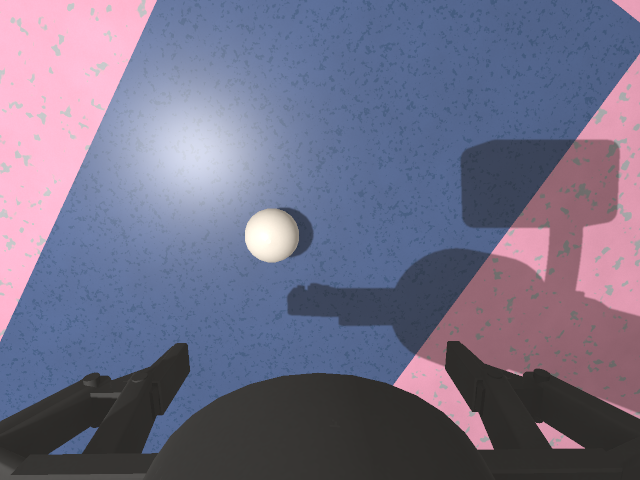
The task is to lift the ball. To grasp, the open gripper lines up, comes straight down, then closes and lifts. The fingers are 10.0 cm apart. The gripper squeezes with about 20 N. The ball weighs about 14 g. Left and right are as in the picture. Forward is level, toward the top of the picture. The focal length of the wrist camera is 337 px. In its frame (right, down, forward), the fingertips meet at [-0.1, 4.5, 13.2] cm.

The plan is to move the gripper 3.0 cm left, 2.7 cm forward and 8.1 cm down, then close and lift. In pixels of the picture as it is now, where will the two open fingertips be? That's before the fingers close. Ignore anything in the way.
[185, 244] and [350, 243]

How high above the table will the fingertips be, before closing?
3.4 cm

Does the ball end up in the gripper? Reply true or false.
false
